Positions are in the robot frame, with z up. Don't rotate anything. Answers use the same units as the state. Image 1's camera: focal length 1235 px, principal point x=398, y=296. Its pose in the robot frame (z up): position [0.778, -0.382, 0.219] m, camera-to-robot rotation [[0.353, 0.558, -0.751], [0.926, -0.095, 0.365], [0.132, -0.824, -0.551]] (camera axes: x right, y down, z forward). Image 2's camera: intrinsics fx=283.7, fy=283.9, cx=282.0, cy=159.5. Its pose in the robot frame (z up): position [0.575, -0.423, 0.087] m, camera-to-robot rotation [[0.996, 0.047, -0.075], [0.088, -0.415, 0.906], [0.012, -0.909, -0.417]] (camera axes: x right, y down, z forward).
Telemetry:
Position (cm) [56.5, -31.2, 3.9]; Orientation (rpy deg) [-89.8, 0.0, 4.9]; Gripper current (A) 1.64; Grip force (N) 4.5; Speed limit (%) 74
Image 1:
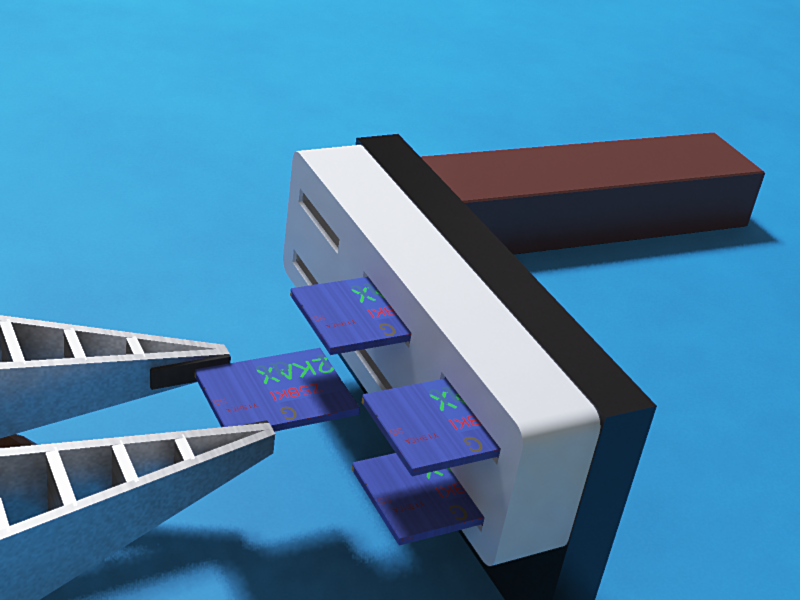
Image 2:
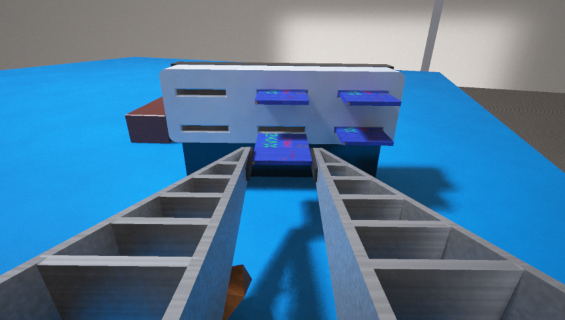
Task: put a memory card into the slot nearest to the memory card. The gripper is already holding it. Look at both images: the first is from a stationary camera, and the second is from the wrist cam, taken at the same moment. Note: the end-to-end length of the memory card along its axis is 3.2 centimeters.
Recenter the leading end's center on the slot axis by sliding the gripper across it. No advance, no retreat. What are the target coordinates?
[56.5, -31.2, 3.9]
